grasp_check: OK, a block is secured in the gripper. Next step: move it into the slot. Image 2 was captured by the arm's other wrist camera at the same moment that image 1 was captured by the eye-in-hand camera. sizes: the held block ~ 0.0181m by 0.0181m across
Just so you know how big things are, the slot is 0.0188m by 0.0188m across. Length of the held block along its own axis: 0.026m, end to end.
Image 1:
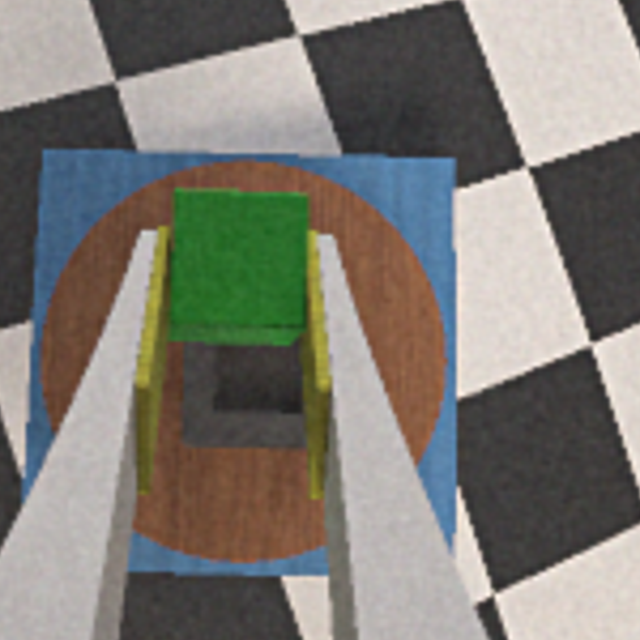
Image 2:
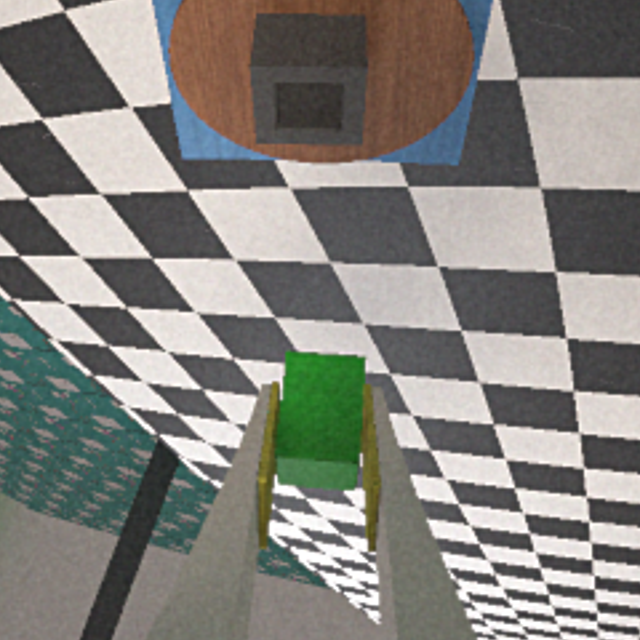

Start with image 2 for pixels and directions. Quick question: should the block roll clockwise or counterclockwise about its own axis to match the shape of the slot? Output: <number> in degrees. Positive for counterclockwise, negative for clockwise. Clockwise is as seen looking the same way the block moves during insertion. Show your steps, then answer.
Across its leading end, its midline runs from x=289, y=368 to x=362, y=373
Matched to the slot, that would run from x=289, y=368 to x=362, y=373
So it's rolled about 0°
Answer: 0

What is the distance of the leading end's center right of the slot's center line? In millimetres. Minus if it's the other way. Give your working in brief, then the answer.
Leading end at x=325, y=371, slot at x=308, y=107
Gap along the axis ≈ 81.9 mm
Pushed straight in, it lands at x=330, y=116
Its miss has a component of 21.9 px right
Scale that way ≈ 3.45 px/mm
Offset = 21.9 / 3.45 = 6.3 mm
Answer: 6.3

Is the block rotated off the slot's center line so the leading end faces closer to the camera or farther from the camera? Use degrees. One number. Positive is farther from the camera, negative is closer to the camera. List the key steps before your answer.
If it were straight, the block would be seen about 64° from end-on
It's seen about 62° from end-on
Its rear end leans 64 - 62 = 2° closer to the camera, so its leading end points farther from the camera
Answer: 2

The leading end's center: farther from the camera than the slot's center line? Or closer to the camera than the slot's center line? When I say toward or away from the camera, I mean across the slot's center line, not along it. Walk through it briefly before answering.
Leading end at x=325, y=371, slot at x=308, y=107
Gap along the axis ≈ 81.9 mm
Pushed straight in, it lands at x=330, y=116
Its miss has a component of 8.3 px farther from the camera
Scale that way ≈ 2.38 px/mm
Offset = 8.3 / 2.38 = 3.5 mm
Answer: farther
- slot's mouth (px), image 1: x=259, y=368
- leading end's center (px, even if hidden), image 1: x=230, y=284
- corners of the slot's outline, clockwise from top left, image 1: x=216, y=324, x=303, y=326, x=301, y=412, x=213, y=410
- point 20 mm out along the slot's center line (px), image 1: x=261, y=357
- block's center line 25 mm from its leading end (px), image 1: x=239, y=259
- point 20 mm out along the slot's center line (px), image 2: x=306, y=159
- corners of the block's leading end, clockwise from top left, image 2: x=288, y=350, x=364, y=355, x=360, y=390, x=289, y=385
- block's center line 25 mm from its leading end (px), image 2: x=317, y=470
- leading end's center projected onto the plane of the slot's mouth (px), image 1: x=230, y=351
